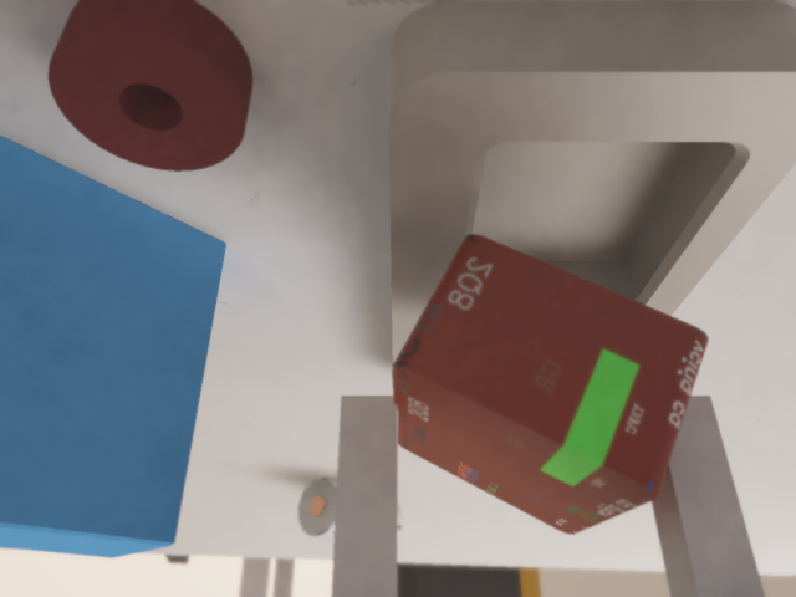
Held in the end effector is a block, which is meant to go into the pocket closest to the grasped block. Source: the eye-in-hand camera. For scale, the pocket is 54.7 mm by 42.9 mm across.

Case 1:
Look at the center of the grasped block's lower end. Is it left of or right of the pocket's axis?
left
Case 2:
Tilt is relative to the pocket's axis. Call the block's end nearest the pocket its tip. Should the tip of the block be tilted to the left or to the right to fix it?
The tip should be tilted to the left.
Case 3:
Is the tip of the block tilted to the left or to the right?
The tip is tilted to the right.
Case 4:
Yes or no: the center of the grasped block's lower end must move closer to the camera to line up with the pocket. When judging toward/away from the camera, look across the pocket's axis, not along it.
yes
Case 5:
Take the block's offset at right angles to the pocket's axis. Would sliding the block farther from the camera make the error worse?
Yes
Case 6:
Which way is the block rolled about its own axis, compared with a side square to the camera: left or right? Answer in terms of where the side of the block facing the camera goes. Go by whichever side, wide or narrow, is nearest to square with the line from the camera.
right
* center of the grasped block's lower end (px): (550, 343)
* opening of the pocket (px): (576, 244)
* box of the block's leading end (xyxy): [447, 228, 716, 427]
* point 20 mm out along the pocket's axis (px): (591, 331)
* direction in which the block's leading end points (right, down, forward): [0.47, -0.79, 0.39]
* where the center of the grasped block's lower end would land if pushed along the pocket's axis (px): (538, 264)
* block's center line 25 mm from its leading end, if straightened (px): (567, 469)
